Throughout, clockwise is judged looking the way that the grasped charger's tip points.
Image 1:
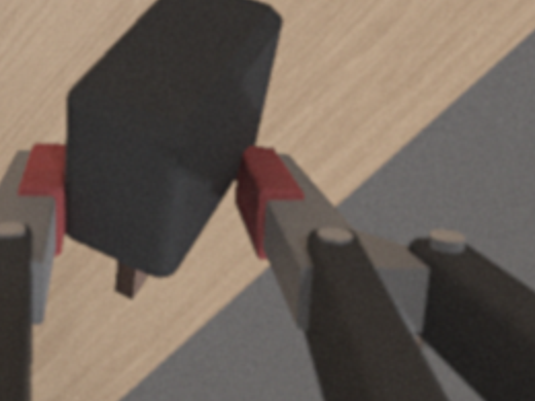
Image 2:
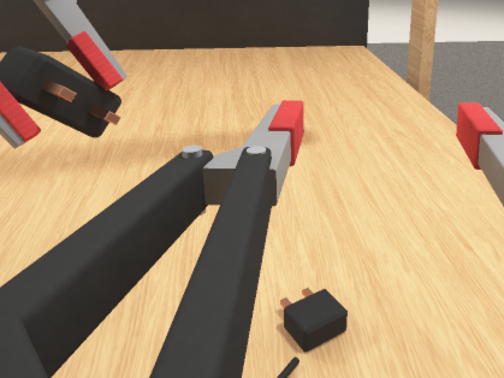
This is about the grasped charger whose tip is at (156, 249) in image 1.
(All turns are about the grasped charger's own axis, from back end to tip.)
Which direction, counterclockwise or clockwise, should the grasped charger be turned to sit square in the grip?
Counterclockwise
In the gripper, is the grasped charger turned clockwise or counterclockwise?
Clockwise
